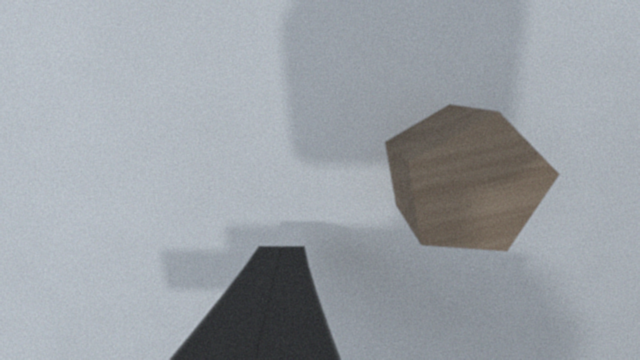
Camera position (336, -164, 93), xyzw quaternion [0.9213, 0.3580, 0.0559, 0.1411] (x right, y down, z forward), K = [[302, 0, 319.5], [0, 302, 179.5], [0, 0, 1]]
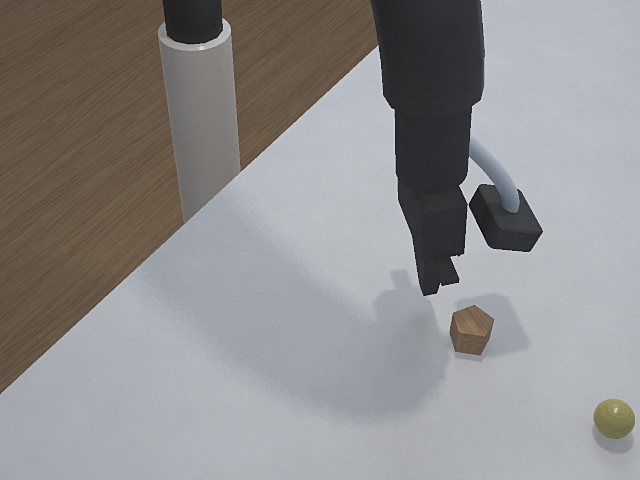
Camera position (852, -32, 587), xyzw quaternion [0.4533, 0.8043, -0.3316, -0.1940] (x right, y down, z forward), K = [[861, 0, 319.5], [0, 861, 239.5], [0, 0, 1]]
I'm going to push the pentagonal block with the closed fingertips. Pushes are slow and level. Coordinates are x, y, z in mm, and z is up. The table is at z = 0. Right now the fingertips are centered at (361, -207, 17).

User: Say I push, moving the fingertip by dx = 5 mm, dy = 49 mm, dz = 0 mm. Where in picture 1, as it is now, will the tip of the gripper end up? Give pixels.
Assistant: (422, 148)

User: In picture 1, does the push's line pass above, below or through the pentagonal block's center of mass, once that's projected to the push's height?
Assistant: Above it

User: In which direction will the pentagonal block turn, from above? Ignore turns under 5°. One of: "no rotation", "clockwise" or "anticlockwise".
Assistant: clockwise

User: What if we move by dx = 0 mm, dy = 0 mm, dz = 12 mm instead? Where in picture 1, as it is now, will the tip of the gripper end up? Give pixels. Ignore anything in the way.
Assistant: (277, 288)

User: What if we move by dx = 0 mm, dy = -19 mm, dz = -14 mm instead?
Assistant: (252, 274)

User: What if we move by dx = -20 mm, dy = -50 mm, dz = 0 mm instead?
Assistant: (129, 328)
